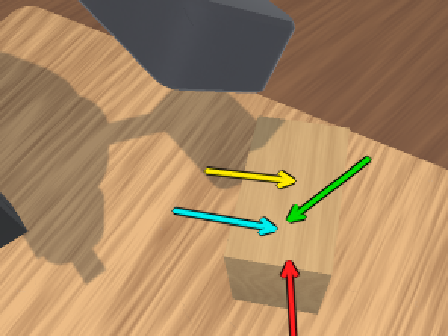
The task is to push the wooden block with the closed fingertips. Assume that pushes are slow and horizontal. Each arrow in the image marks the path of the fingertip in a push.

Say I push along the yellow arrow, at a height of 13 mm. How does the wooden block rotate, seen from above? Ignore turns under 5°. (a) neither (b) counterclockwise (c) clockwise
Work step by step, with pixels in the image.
The push goes from [207, 170] to [292, 180].
In the image, it goes mostly right.
The center of mass is at [288, 217]. Projected to the push's height, it's at [287, 230].
The push's line passes above the center of mass.
Pushing right, above the center of mass, turns it clockwise.
Answer: c
